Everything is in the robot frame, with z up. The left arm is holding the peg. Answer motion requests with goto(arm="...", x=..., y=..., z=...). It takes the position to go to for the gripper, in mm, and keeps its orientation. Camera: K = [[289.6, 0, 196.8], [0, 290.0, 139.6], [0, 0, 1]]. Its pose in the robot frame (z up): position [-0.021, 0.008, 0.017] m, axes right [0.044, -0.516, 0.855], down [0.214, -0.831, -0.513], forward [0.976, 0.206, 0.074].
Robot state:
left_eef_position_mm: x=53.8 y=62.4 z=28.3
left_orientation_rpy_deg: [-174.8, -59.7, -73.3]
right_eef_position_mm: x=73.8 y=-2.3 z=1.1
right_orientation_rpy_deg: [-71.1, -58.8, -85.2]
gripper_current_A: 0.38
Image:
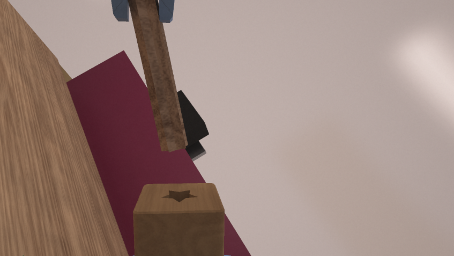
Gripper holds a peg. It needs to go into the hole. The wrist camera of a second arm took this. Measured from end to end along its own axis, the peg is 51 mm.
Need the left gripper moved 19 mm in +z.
goto(arm="left", x=53.8, y=62.4, z=47.3)
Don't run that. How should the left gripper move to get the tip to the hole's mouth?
goto(arm="left", x=42.4, y=48.5, z=22.9)
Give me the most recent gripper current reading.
0.38 A
